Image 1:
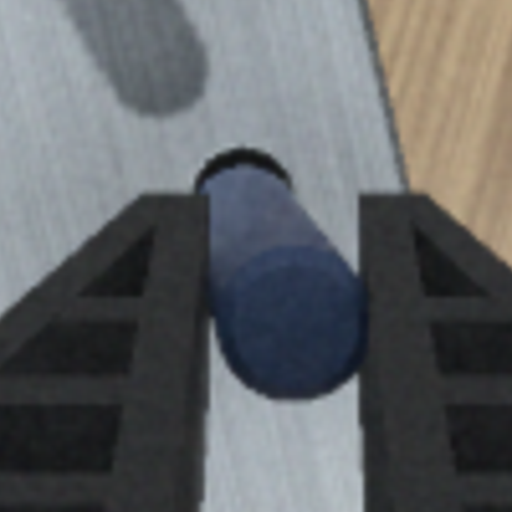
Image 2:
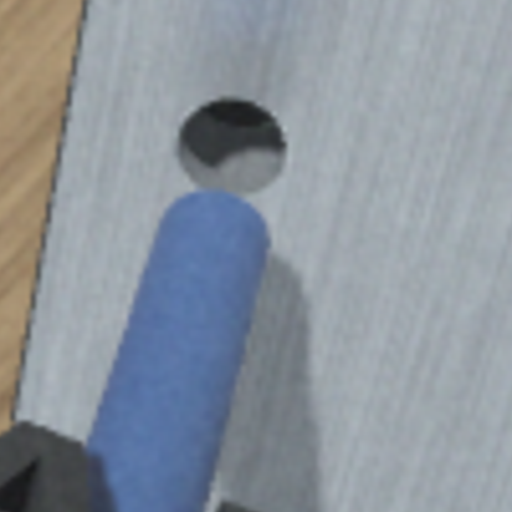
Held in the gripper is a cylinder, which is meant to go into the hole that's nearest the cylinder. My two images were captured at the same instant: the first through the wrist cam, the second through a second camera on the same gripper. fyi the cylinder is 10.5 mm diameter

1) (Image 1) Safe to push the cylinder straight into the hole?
Yes. It's lined up and straight, so guide it straight in.
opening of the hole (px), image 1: [243, 199]
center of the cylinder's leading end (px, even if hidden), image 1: [243, 220]
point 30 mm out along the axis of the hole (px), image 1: [247, 236]
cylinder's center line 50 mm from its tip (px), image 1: [276, 286]
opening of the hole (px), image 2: [230, 150]
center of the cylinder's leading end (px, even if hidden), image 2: [215, 233]
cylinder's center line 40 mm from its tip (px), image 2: [143, 484]
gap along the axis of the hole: 16.8 mm
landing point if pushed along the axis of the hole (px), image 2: [232, 150]
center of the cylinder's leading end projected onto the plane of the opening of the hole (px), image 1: [241, 200]
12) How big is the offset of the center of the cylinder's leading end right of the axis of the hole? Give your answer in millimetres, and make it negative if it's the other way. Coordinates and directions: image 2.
0.2
